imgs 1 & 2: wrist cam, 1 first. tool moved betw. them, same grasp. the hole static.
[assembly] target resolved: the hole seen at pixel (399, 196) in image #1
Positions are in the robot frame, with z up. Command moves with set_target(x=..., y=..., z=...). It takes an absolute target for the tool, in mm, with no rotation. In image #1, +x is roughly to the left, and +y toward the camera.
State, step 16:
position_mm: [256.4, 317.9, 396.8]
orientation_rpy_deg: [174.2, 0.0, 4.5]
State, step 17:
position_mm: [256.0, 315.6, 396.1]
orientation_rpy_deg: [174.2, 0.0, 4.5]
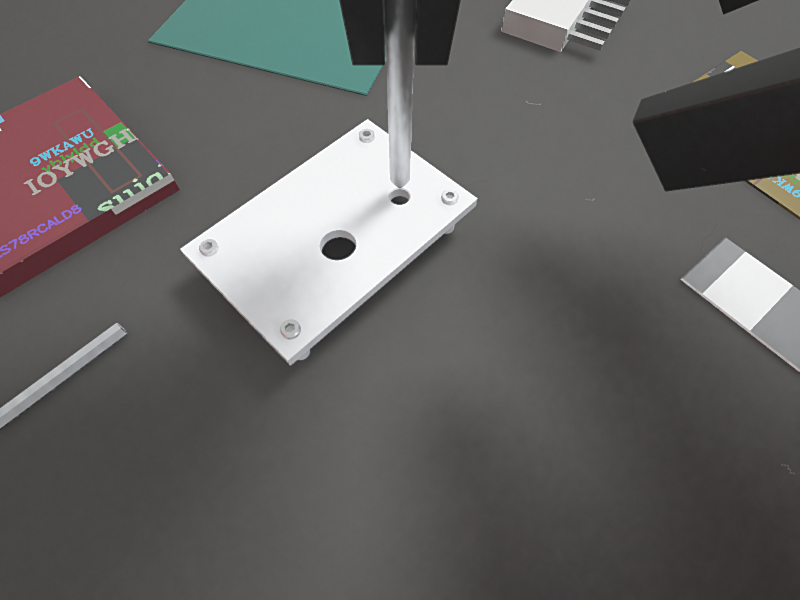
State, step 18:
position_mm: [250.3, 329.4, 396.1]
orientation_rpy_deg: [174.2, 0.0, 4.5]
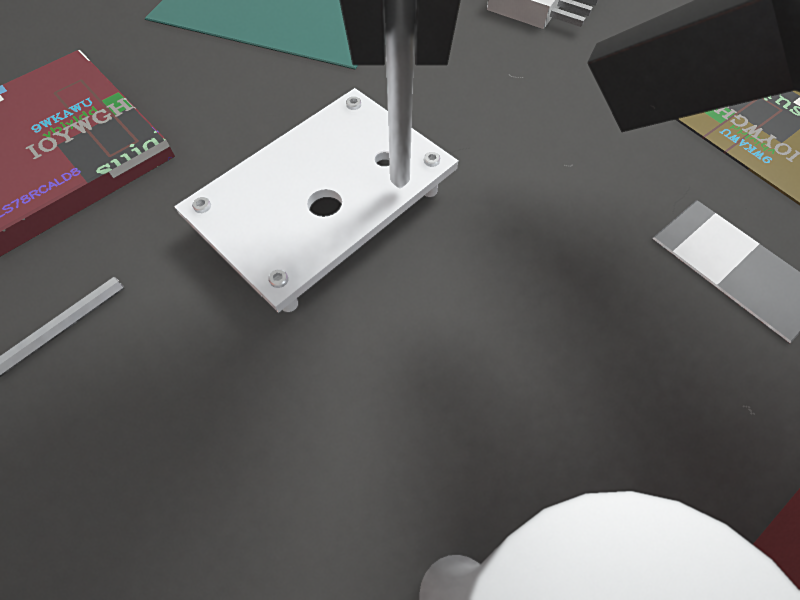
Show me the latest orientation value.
[174.2, 0.0, 4.5]
